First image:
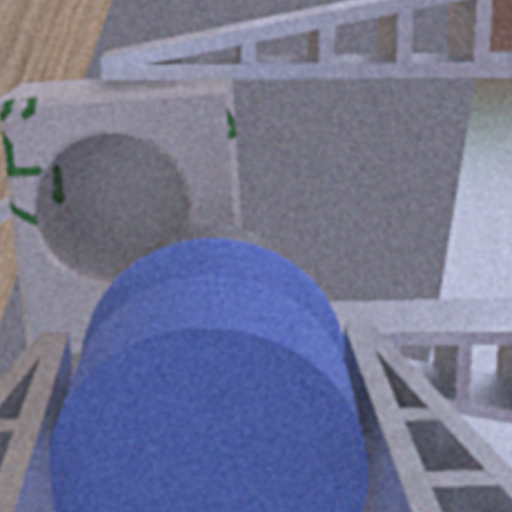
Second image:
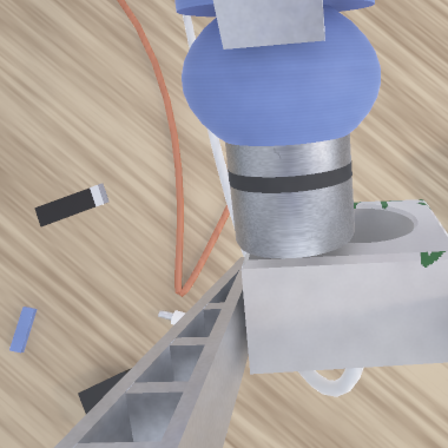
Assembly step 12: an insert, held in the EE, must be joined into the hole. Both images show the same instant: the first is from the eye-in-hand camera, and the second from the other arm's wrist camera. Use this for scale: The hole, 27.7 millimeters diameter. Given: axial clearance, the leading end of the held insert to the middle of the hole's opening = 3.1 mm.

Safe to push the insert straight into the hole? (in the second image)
No. Swing the insert's tail end 2° toward the camera, pivoting on its tip. Shift the insert 15 mm right and 18 mm away from the camera. Then guide it straight in.
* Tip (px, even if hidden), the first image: (218, 290)
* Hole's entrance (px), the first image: (112, 210)
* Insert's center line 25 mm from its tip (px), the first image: (215, 344)
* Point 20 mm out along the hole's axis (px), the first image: (102, 239)
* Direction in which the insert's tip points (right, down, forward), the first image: [0.01, -0.28, 0.96]
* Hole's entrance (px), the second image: (359, 221)
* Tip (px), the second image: (296, 238)
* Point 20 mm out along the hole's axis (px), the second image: (358, 144)
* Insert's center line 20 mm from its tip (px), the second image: (289, 147)
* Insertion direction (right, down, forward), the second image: [0.02, 0.96, 0.29]
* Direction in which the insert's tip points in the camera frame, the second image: [0.05, 0.96, 0.26]
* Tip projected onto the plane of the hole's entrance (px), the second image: (297, 251)
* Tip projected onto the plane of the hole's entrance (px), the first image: (217, 285)
